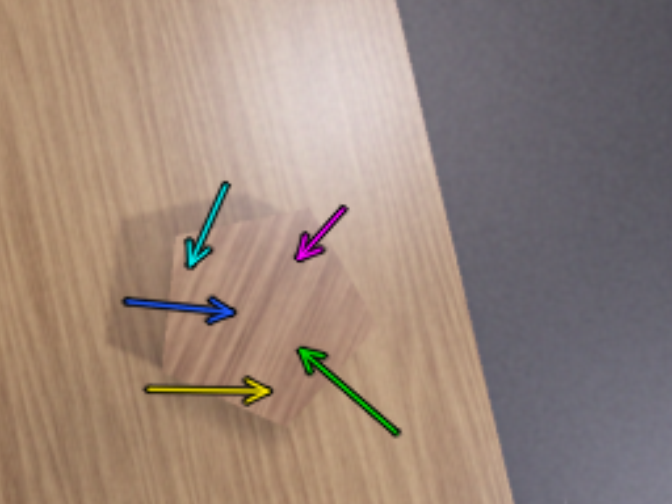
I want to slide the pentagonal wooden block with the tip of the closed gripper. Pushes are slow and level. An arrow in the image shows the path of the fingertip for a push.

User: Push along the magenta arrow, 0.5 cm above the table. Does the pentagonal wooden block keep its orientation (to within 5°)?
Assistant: Yes.
